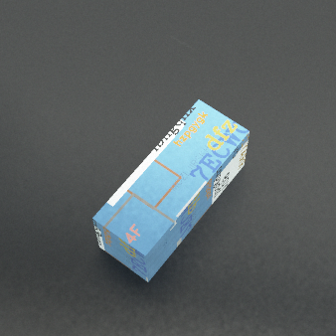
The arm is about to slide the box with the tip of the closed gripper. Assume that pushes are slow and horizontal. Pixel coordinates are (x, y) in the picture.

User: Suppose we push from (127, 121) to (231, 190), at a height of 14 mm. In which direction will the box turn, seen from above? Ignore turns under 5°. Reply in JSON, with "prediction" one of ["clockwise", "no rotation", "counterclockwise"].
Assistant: {"prediction": "clockwise"}
